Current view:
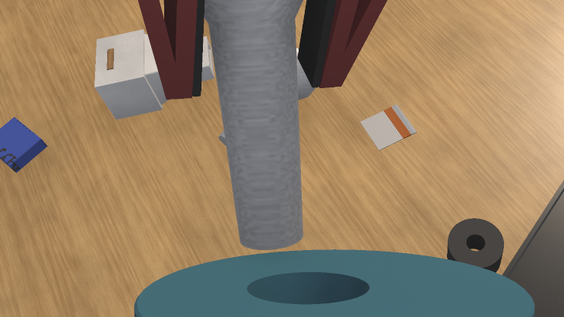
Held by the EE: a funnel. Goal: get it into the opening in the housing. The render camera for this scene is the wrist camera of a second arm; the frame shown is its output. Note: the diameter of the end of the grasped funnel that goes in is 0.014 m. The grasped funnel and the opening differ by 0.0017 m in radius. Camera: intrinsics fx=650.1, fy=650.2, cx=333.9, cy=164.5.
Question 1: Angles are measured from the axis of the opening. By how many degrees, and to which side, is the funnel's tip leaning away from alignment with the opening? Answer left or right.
4 degrees, right

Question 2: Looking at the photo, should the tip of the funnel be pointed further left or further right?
It should be pointed further left.

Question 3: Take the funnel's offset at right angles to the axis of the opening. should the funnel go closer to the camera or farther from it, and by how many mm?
closer to the camera, 23.1 mm

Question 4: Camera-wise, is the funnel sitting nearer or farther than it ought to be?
farther

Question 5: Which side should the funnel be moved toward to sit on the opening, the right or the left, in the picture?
right

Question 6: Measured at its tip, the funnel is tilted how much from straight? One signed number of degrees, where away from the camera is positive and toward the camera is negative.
+11°

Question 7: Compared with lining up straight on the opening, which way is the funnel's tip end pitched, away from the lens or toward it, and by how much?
Away from the lens, 11°

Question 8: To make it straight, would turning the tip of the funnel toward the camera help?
Yes
